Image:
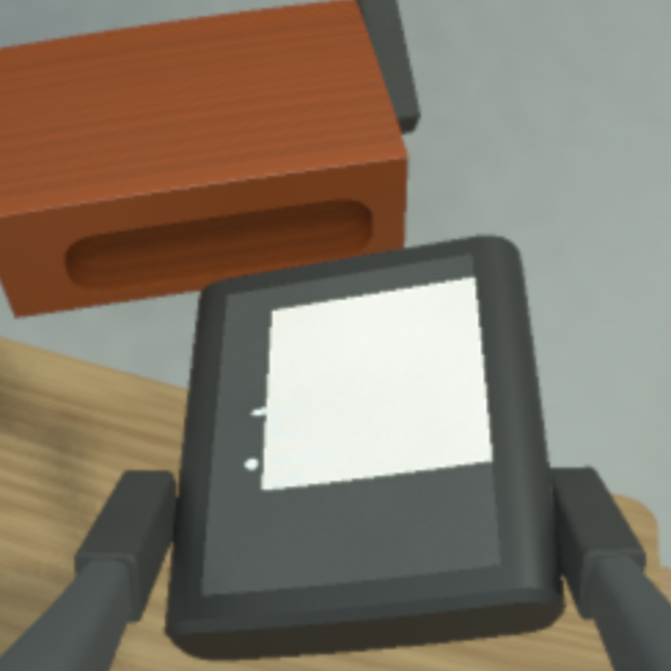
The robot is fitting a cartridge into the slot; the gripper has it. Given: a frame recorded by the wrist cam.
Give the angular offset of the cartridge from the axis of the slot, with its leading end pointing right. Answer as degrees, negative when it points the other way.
+10
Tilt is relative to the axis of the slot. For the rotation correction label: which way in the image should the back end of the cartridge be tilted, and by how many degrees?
Right, 10°
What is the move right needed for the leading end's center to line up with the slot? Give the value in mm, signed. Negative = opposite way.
-22.9
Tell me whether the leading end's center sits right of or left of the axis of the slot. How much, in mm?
22.9 mm right
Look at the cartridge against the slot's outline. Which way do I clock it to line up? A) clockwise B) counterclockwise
A
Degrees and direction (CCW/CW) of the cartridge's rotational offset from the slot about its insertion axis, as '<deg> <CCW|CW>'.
14 CCW
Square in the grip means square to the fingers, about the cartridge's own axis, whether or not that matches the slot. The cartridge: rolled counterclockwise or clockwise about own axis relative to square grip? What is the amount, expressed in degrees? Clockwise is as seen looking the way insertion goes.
14° counterclockwise
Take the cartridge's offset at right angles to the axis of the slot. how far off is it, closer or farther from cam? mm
closer, 2.7 mm
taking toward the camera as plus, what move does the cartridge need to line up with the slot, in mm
-2.7 mm
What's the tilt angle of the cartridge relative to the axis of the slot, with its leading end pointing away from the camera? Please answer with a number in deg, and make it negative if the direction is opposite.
+1
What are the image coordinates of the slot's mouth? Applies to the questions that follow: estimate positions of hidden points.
(219, 247)
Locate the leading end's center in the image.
(357, 280)
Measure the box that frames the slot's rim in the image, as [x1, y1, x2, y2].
[64, 199, 373, 293]
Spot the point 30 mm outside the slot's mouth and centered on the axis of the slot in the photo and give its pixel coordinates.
(238, 381)
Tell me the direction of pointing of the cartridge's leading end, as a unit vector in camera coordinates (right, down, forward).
[-0.01, -0.76, 0.65]
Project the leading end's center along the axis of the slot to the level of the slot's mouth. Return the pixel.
(341, 213)
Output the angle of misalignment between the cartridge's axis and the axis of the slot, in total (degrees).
11
